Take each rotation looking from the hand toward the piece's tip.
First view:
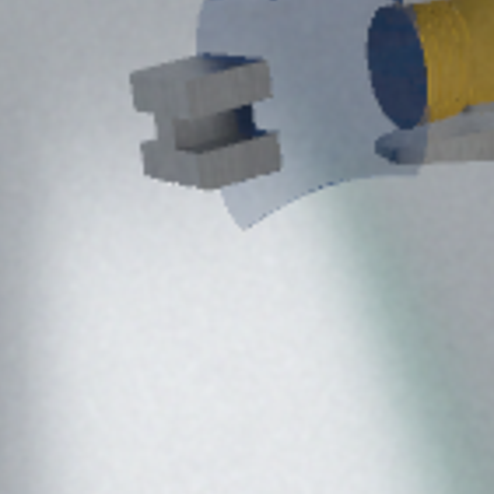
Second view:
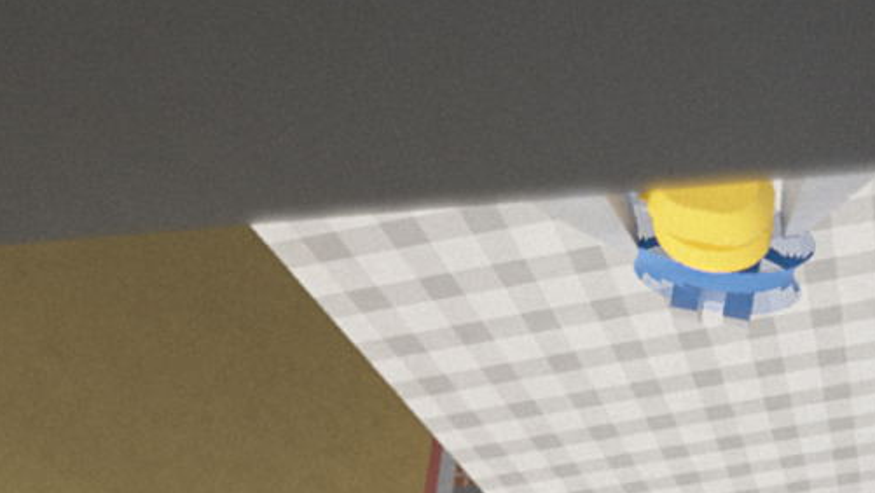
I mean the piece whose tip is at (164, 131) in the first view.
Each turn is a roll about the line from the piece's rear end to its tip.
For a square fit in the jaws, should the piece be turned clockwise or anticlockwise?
anticlockwise

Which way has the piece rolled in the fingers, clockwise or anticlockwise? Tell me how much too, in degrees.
16.1° clockwise
